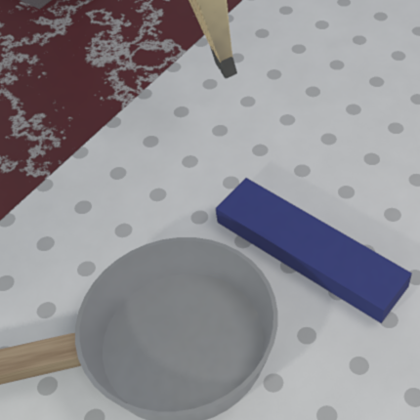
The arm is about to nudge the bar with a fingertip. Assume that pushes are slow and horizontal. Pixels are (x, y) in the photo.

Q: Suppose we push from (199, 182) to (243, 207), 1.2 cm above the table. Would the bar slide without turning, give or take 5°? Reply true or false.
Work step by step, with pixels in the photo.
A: In the photo, it goes mostly right.
The center of mass is at (310, 246).
The push's line passes through the center of mass.
Pushing right, through the center of mass, slides it with almost no turn.
Answer: true
